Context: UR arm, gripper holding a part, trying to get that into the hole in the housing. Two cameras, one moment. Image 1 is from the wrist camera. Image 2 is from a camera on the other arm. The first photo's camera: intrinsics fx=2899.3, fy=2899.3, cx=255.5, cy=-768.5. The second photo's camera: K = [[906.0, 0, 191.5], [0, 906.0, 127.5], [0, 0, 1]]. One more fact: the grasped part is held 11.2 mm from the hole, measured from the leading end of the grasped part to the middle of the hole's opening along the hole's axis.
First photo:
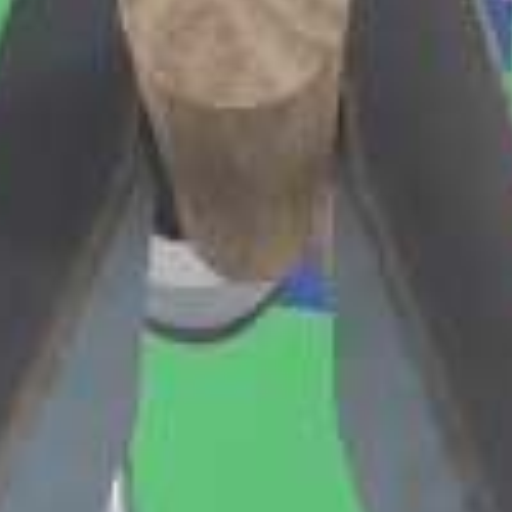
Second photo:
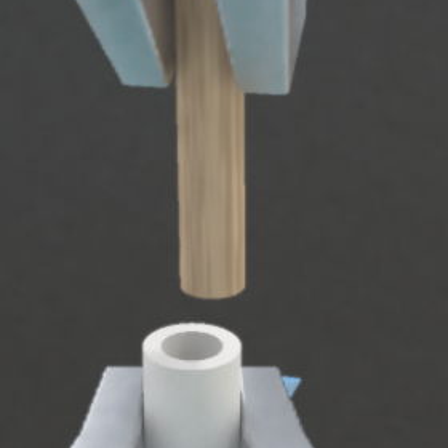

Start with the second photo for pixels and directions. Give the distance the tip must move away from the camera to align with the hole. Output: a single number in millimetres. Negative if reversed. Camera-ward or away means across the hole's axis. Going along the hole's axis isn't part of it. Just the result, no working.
4.5
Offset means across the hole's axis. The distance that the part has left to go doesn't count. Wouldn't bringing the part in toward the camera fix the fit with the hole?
No
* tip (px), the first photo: (253, 207)
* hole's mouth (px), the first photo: (189, 168)
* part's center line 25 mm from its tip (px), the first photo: (247, 149)
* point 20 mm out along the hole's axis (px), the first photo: (185, 122)
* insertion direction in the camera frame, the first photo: [-0.01, 0.42, 0.91]
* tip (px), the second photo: (212, 285)
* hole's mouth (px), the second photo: (191, 345)
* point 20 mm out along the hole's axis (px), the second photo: (191, 212)
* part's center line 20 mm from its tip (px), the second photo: (210, 141)
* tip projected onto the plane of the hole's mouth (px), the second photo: (212, 361)
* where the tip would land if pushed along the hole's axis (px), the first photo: (251, 228)
